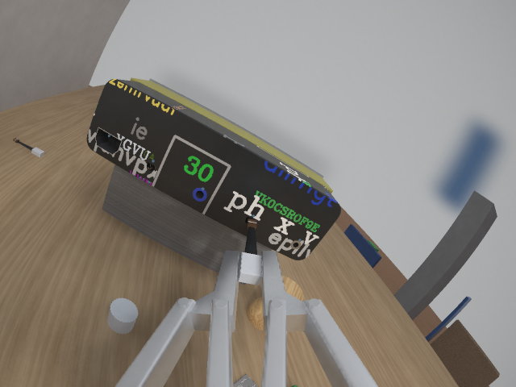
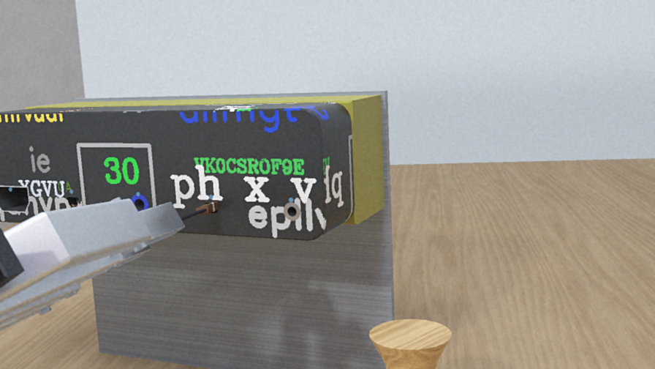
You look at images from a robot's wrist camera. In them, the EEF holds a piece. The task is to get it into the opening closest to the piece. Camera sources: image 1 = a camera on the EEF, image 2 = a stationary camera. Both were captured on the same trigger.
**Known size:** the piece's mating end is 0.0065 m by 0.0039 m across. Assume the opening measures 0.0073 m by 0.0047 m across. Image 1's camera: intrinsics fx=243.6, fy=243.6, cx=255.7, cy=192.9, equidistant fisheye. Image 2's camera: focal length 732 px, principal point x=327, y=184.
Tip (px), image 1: x=252, y=221
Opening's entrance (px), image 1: x=249, y=221
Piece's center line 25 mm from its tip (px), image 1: x=251, y=240
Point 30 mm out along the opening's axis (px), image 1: x=248, y=243
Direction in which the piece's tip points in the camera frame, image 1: [0.00, -0.35, 0.94]
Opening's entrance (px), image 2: x=212, y=207
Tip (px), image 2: x=213, y=206
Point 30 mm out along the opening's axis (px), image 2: x=173, y=222
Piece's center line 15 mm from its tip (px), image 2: x=195, y=213
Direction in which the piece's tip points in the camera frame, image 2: [0.39, -0.17, 0.90]
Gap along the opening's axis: 0.7 mm
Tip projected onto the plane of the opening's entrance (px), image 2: x=214, y=206
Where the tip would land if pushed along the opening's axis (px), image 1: x=252, y=221

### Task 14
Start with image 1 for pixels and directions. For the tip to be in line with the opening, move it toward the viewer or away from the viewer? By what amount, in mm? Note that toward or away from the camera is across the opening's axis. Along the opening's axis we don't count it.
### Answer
Away, 0.1 mm

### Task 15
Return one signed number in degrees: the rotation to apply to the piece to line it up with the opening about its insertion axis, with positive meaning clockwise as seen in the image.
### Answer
17.2

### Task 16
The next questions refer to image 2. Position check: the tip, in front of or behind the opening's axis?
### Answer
In front

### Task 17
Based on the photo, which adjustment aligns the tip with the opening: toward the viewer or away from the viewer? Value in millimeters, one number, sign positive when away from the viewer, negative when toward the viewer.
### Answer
1.5
